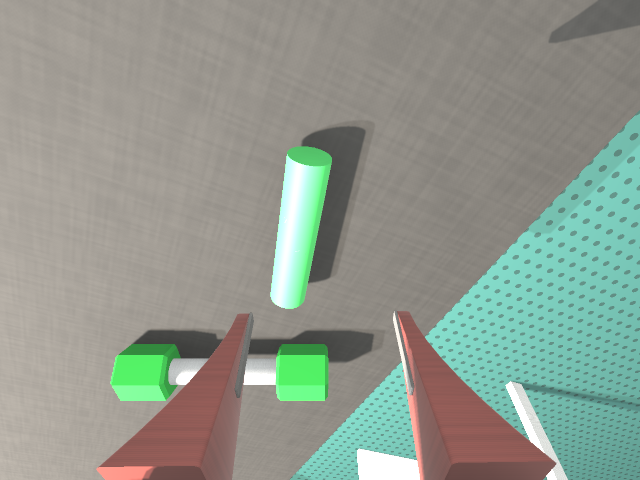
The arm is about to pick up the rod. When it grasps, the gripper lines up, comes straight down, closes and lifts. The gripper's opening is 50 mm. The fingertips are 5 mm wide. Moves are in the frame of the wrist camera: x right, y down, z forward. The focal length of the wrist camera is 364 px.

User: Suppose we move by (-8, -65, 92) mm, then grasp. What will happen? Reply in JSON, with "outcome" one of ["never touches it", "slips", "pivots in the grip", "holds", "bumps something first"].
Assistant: {"outcome": "slips"}

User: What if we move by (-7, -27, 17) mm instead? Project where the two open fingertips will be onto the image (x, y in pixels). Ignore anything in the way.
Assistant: (244, 240) and (368, 238)

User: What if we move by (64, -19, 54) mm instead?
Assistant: (399, 257) and (498, 255)

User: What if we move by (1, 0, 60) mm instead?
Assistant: (276, 292) and (372, 290)

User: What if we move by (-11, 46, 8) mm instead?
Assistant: (228, 432) and (359, 430)

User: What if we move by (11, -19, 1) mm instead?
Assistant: (285, 263) and (424, 261)

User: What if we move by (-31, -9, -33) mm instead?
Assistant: (113, 308) and (301, 306)

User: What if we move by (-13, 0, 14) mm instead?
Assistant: (227, 309) and (353, 307)
